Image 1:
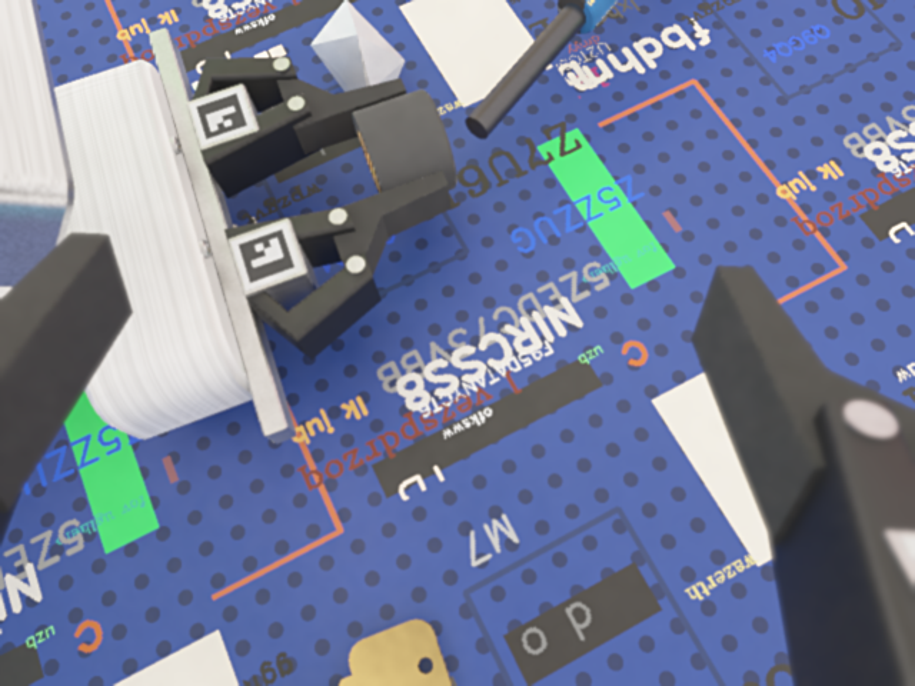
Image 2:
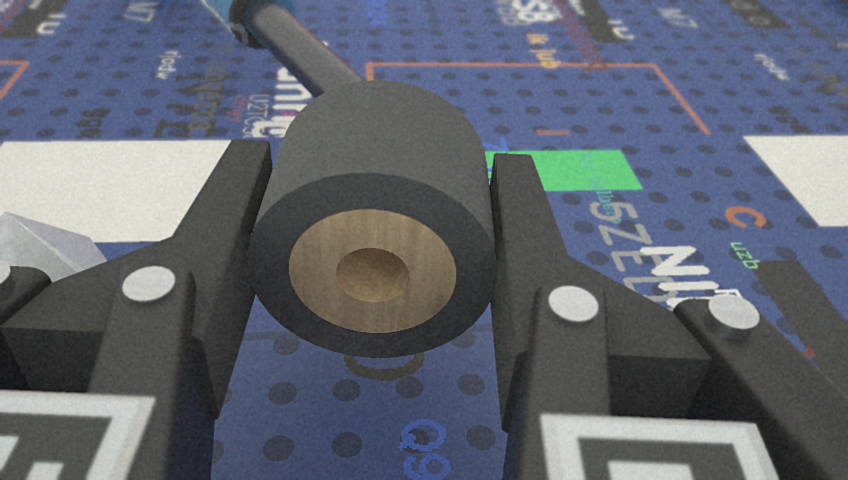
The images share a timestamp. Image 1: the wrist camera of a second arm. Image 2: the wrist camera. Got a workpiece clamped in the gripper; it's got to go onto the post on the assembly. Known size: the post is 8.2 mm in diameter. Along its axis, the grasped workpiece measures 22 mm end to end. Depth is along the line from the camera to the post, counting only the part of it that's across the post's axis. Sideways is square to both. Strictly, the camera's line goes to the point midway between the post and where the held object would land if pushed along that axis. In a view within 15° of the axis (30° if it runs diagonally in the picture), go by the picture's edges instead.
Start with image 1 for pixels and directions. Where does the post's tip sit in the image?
[476, 128]

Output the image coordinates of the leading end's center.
[440, 139]

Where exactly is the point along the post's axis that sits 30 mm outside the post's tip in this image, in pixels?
[412, 201]

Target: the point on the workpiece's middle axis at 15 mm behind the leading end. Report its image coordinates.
[391, 156]

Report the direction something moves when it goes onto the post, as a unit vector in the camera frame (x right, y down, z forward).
[0.60, -0.76, 0.25]

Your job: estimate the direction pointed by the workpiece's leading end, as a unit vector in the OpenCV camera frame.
[0.93, -0.35, 0.08]

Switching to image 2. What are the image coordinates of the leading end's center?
[383, 171]

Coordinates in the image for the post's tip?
[387, 135]

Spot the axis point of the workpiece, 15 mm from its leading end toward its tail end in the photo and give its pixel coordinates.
[376, 240]

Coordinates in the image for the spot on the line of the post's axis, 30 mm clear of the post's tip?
[503, 246]

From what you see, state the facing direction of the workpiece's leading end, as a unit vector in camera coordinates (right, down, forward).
[0.01, -0.64, 0.77]

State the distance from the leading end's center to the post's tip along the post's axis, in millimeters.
9.4

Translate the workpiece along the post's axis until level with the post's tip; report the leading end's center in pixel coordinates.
[353, 140]

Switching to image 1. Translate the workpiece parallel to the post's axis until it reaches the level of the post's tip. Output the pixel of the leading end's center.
[459, 117]

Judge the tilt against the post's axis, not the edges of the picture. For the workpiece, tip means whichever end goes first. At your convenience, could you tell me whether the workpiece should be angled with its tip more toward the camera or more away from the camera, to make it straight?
Away

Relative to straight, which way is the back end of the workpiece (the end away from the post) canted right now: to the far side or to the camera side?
Far side

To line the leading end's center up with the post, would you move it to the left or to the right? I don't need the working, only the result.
Right

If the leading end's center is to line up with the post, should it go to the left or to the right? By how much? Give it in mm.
5.7 mm right

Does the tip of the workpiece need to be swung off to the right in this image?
No.

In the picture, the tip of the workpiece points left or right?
right

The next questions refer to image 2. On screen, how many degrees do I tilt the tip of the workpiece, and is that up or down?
25°, down

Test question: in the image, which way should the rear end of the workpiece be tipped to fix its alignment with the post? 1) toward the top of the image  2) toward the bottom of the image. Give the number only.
1
